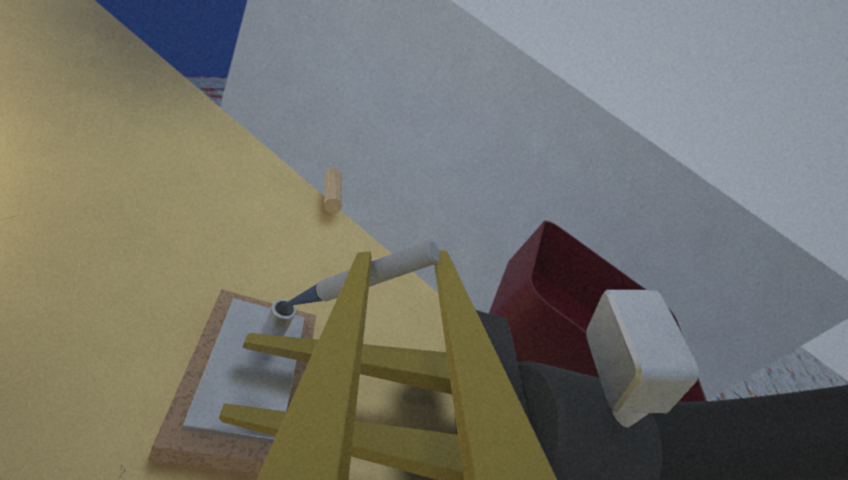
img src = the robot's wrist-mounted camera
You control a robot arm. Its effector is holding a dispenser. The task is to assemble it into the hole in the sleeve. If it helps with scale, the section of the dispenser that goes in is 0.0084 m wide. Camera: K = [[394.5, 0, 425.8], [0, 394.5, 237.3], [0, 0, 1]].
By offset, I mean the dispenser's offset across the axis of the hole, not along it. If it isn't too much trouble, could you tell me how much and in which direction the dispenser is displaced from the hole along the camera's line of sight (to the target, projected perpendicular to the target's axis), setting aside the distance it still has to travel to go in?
7.8 mm toward the camera
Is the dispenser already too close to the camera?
Yes
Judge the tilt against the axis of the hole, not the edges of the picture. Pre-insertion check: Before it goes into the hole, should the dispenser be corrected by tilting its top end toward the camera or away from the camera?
Its top end should be tilted 8° away from the camera.
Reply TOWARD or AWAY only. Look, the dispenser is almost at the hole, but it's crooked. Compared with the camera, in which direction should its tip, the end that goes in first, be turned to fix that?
TOWARD
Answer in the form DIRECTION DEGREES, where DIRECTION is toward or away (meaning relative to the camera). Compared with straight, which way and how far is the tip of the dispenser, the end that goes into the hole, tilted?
away 8
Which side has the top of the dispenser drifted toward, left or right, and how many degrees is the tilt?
Right, 30°
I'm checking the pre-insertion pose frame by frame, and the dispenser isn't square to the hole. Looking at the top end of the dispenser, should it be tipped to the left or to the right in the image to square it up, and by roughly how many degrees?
To the left, about 30°
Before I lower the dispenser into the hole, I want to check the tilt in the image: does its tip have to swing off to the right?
Yes
